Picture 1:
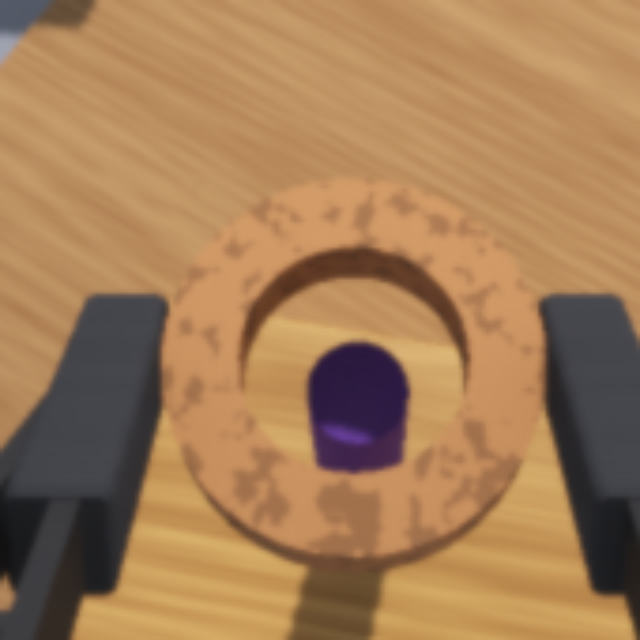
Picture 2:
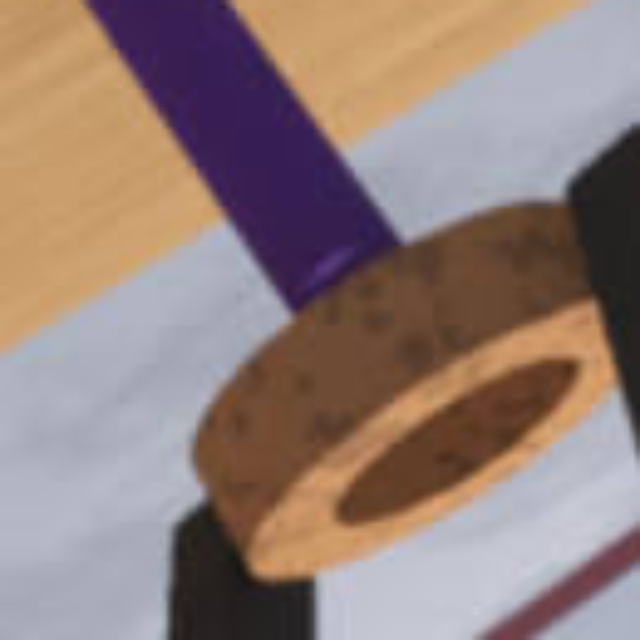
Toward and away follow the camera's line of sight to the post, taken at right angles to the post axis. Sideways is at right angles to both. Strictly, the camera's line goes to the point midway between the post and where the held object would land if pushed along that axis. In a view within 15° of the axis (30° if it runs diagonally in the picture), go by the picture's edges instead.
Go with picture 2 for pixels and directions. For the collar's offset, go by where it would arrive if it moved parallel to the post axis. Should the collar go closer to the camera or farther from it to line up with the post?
Farther
